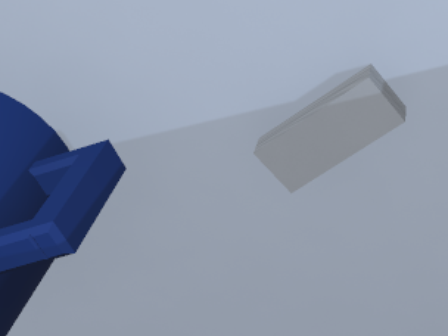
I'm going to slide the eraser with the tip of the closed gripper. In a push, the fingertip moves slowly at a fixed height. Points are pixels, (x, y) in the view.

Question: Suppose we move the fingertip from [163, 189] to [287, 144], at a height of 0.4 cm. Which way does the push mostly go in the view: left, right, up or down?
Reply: right

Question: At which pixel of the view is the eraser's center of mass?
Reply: [330, 130]

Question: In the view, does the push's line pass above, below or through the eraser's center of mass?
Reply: Through it

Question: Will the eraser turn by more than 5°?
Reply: No
